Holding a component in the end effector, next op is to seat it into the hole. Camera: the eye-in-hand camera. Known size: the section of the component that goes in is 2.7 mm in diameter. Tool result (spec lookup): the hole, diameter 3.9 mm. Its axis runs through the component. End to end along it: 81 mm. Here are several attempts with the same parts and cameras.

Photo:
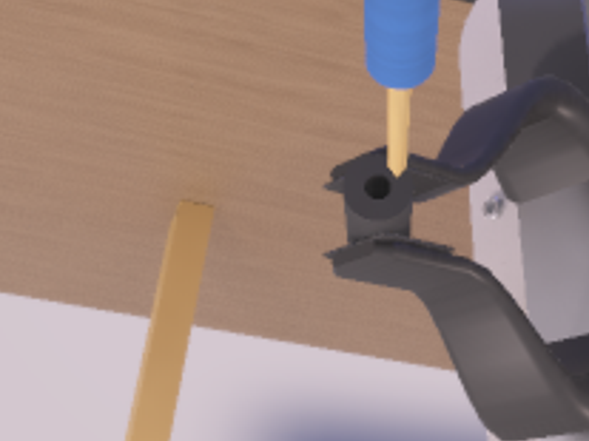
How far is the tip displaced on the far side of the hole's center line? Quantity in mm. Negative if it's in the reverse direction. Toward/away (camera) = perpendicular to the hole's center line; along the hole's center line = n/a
-1.0

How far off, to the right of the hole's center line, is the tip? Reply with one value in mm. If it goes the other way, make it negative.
+2.7

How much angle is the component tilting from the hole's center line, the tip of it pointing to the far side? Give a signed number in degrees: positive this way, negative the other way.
-4

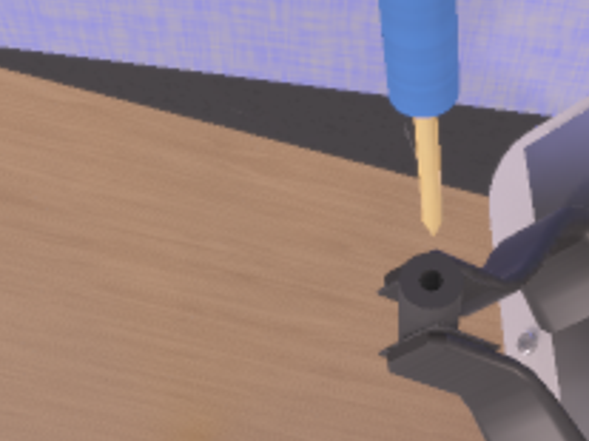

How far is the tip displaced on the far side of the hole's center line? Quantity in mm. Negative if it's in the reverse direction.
-9.3

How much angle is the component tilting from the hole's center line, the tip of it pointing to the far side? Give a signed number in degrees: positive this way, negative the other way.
0

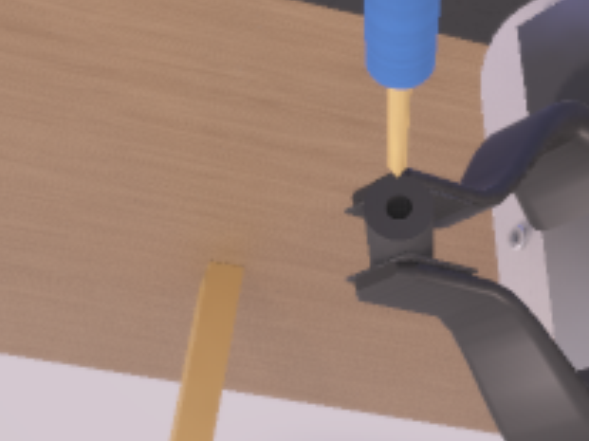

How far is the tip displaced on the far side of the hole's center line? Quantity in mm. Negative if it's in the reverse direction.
+1.3

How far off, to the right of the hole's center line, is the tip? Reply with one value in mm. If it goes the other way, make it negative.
0.0

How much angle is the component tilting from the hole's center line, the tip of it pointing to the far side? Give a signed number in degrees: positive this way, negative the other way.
-1

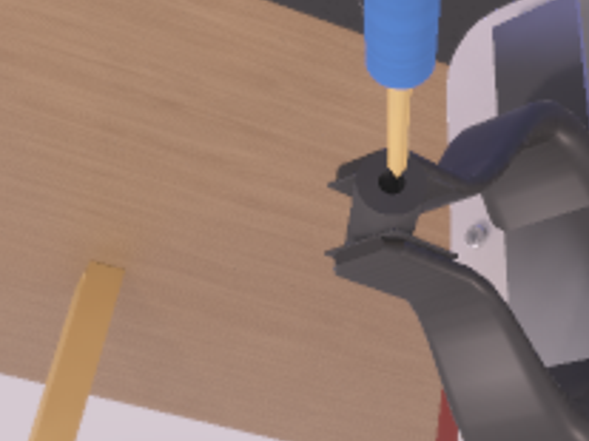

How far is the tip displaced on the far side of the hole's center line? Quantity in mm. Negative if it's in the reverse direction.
-0.9

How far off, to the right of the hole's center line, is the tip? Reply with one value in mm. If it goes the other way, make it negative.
+0.5

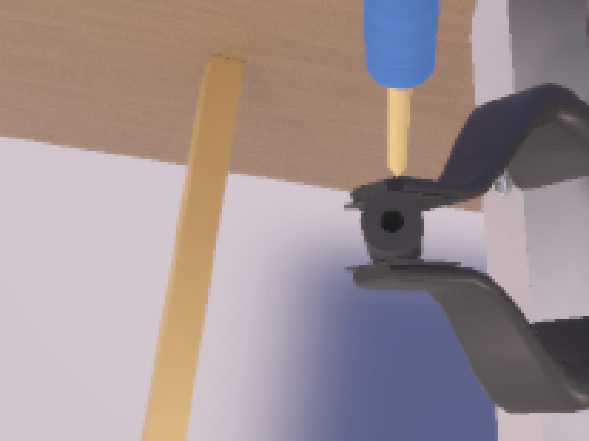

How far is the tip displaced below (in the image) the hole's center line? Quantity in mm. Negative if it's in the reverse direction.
-0.9

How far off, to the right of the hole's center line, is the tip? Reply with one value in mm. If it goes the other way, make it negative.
+1.4

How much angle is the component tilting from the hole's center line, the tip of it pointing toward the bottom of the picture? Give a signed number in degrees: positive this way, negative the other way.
+13

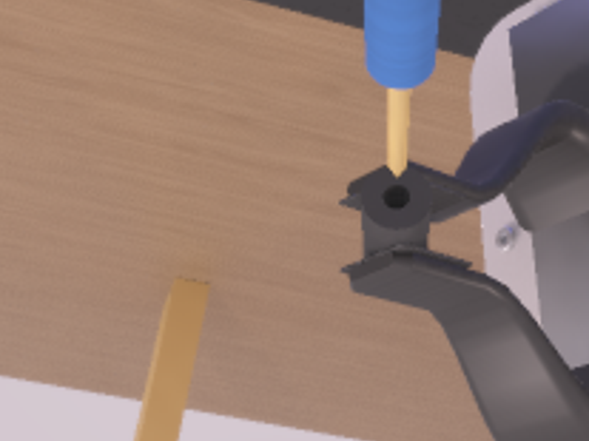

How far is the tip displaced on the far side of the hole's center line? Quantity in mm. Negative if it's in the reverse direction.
0.0

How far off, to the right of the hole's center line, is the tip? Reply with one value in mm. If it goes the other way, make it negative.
0.0

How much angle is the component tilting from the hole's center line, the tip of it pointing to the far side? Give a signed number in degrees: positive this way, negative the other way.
0

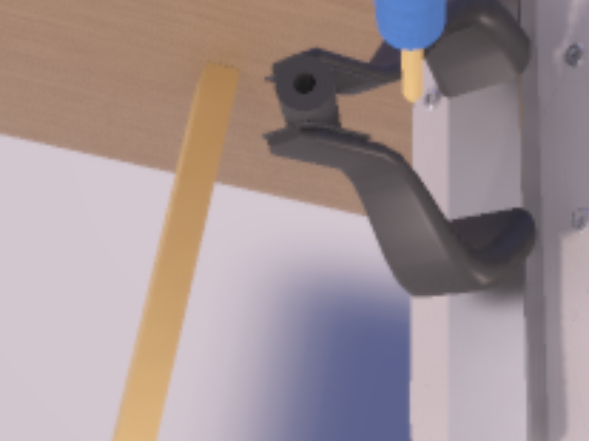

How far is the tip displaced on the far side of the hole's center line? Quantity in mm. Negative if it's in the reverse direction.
-15.1

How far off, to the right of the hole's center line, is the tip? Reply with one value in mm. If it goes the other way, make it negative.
+16.6

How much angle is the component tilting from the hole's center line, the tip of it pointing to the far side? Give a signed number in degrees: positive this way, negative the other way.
0

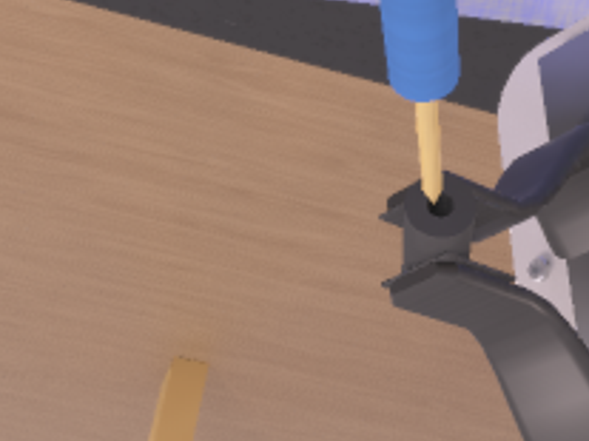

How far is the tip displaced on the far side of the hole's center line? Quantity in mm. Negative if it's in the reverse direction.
-2.5

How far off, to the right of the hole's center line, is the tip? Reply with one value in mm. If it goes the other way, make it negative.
-1.0

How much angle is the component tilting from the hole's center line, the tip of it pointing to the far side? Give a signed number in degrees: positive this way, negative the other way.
+1
